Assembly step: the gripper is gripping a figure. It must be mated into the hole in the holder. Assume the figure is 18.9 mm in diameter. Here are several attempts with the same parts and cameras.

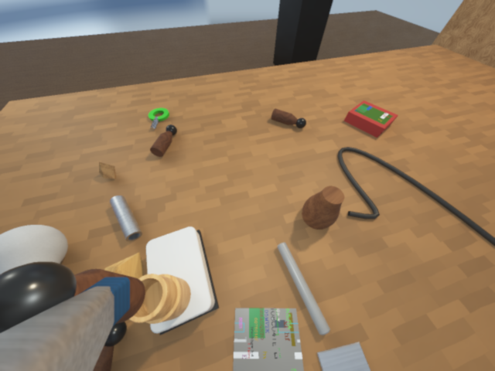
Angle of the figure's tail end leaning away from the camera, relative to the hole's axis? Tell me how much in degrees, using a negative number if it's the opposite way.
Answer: -7

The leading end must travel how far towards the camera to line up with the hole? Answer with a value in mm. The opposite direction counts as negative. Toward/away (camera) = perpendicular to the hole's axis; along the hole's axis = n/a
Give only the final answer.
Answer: 1.5

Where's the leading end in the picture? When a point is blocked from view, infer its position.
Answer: (124, 298)

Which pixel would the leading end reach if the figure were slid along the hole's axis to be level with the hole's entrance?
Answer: (142, 299)

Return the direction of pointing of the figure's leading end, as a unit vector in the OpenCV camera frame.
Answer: [-0.12, 0.55, 0.83]

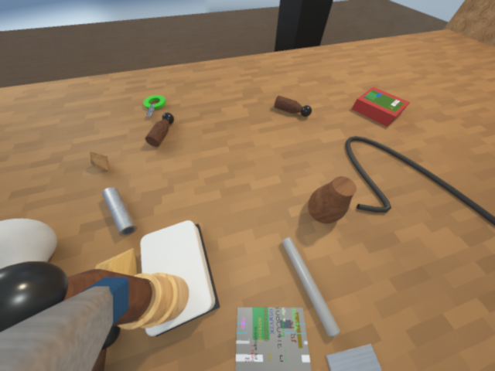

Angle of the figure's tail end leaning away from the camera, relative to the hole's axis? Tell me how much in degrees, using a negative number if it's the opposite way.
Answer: 0

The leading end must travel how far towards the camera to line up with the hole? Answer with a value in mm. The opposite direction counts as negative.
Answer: 0.0

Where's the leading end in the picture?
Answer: (132, 299)

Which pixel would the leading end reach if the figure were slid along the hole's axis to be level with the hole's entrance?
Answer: (136, 299)

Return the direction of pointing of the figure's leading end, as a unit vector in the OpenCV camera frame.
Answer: [0.00, 0.56, 0.83]
